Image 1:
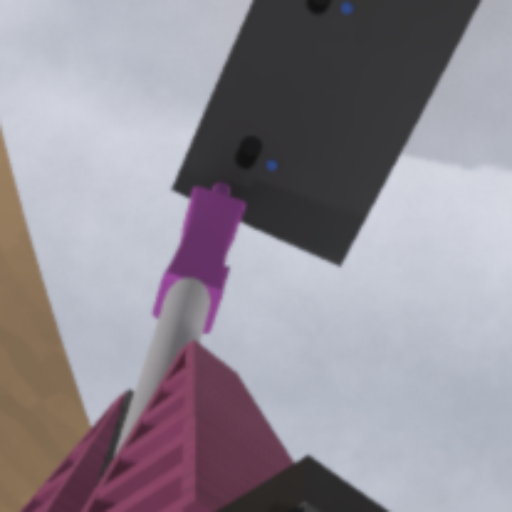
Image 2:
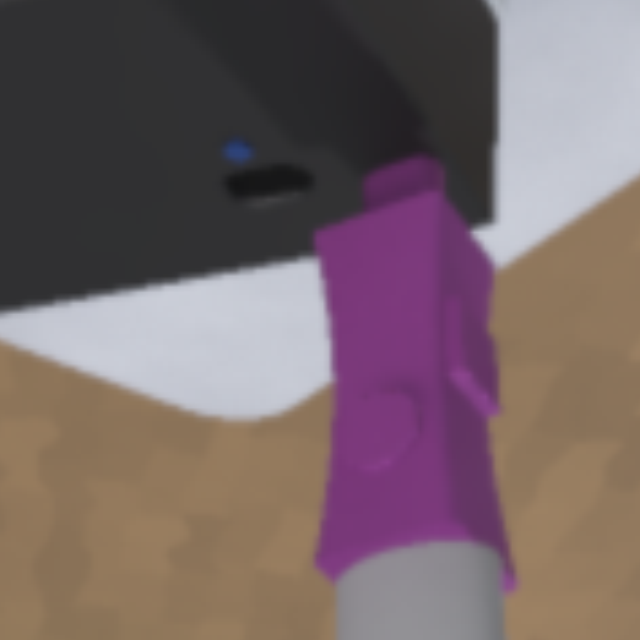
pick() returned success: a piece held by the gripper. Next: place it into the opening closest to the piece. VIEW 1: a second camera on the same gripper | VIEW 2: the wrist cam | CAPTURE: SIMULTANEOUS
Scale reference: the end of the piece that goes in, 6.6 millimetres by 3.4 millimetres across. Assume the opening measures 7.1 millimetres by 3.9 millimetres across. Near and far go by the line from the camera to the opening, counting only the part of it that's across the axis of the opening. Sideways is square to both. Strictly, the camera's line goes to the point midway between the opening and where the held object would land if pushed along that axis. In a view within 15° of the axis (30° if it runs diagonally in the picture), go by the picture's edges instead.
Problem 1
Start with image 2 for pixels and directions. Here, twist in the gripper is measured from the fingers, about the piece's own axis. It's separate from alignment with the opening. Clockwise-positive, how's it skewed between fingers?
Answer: -28°

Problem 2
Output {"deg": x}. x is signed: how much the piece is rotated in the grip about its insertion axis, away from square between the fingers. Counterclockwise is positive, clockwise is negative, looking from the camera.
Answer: {"deg": 28}

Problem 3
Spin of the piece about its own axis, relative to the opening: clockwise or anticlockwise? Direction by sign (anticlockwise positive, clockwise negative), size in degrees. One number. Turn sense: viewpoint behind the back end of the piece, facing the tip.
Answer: 6

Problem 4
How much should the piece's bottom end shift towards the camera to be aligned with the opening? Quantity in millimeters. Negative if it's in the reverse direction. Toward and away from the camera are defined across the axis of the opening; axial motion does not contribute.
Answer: -3.1

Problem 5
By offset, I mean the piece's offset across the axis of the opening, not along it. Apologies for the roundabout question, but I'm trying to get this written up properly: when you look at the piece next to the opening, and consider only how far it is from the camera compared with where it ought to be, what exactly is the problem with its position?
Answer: It's too close to the camera

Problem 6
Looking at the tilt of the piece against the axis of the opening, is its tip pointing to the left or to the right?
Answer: Left

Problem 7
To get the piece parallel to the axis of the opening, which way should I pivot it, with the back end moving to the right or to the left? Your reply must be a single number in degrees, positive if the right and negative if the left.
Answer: -3

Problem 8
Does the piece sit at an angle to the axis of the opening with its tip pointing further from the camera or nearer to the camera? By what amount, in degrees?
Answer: Further, 7 degrees

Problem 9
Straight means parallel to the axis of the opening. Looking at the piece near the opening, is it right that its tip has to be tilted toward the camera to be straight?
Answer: Yes

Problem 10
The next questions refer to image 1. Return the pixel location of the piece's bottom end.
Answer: [219, 195]

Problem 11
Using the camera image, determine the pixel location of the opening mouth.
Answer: [248, 153]

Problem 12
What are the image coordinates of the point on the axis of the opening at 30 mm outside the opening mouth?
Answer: [216, 222]

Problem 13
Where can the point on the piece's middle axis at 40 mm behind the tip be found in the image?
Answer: [180, 327]

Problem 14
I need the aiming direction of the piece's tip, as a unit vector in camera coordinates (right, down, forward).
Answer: [0.02, -0.41, 0.91]

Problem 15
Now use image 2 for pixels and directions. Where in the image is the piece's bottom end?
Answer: [403, 177]

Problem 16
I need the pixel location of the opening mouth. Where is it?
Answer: [267, 185]

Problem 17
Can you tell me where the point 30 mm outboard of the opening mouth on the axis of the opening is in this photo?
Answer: [233, 547]

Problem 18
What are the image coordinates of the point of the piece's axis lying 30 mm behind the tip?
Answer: [415, 522]

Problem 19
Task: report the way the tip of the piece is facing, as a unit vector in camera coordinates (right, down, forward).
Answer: [-0.05, -0.74, 0.67]

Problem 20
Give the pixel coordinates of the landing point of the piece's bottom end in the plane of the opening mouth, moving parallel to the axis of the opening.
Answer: [403, 172]

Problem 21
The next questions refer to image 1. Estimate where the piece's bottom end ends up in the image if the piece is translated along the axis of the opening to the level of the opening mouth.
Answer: [220, 194]
